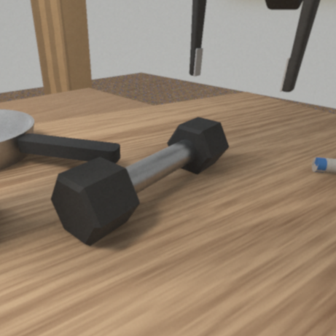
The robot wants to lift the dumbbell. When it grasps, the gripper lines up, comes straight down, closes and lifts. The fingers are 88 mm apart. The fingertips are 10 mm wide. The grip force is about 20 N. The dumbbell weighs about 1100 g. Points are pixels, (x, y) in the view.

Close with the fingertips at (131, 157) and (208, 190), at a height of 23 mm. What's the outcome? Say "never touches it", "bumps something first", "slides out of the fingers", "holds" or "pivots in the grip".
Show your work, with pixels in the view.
Way in: clear.
The fingers overlap it by 13 mm from their tips.
Width at the pads: 23 mm
Once gripped, the pads press on it head-on.
Weight: about 1100 g
Center of mass: (156, 167), 1 mm horizontally from the middle of where it's gripped
The pads can hold that.
Answer: holds
